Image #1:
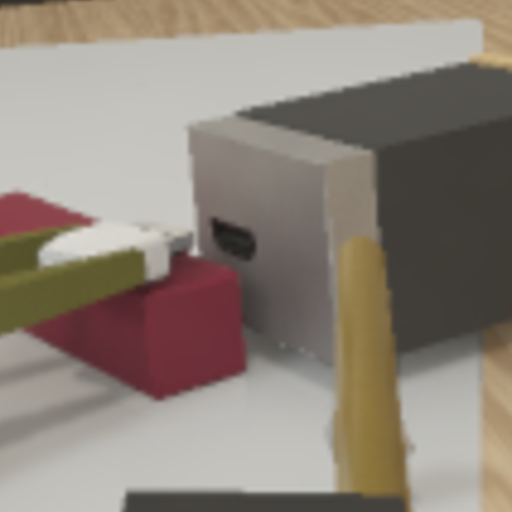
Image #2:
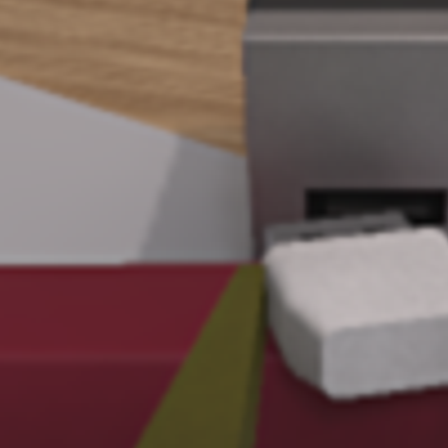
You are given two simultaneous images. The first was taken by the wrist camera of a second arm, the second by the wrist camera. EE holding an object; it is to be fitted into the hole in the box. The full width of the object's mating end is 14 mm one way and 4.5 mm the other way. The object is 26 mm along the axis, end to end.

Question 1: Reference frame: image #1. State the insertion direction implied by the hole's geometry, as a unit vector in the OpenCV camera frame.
[0.84, -0.23, 0.50]
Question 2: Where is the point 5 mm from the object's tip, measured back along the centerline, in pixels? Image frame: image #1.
(152, 243)
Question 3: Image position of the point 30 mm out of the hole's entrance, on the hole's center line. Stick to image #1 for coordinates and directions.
(93, 276)
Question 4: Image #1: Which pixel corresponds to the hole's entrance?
(233, 240)
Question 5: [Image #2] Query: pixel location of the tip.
(333, 238)
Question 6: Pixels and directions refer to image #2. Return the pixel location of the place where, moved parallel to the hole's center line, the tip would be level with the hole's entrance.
(334, 197)
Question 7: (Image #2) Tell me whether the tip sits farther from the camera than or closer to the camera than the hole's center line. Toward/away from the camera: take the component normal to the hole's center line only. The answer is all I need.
closer
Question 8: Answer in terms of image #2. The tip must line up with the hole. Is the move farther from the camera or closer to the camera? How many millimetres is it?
farther, 2 mm
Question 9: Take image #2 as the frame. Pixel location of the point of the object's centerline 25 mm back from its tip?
(401, 349)
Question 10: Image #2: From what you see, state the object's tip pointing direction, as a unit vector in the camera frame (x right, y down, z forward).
[-0.25, -0.34, 0.91]
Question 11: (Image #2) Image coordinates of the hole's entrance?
(377, 214)
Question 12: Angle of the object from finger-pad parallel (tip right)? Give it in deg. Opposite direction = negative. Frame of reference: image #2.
-15
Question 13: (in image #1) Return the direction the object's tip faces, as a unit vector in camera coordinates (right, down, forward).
[0.68, -0.24, 0.70]
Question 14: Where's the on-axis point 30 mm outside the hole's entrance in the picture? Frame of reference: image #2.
(381, 350)
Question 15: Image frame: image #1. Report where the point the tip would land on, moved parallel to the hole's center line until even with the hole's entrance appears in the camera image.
(219, 224)
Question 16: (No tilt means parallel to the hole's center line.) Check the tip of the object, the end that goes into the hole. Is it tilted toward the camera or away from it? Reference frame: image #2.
Away from it
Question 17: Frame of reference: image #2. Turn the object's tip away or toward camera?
toward
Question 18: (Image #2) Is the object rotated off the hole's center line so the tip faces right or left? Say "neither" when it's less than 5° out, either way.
left
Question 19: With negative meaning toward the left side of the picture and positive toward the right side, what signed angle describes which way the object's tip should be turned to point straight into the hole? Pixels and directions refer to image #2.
+15°
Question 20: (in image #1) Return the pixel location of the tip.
(171, 236)
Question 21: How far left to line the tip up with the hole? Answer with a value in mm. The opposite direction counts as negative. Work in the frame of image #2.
-5
